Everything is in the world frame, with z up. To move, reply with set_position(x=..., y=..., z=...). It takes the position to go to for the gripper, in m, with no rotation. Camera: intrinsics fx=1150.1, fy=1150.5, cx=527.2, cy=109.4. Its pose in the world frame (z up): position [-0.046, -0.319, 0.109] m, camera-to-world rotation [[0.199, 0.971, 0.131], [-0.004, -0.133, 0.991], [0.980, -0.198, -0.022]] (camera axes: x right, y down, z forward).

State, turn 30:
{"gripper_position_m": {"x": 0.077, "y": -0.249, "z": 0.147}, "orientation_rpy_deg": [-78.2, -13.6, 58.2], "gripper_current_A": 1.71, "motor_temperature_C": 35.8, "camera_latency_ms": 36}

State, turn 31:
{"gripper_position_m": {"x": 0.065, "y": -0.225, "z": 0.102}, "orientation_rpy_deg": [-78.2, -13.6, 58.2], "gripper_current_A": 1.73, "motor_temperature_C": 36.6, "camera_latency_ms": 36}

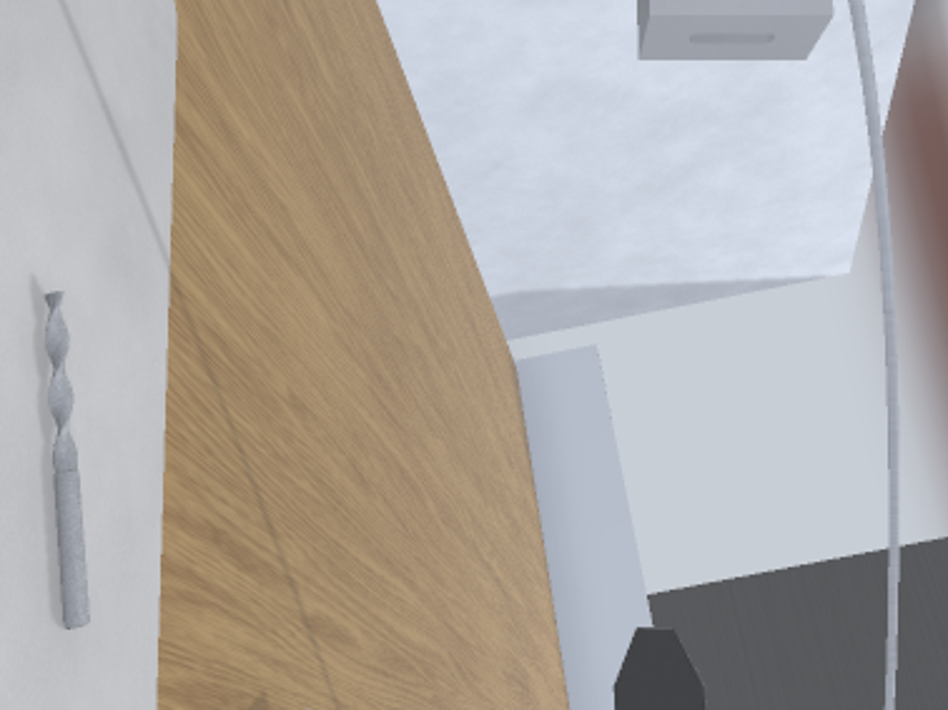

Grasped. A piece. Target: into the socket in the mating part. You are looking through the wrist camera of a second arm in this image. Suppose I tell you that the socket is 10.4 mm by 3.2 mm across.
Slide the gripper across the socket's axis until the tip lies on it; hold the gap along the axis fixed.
set_position(x=0.067, y=-0.225, z=0.113)
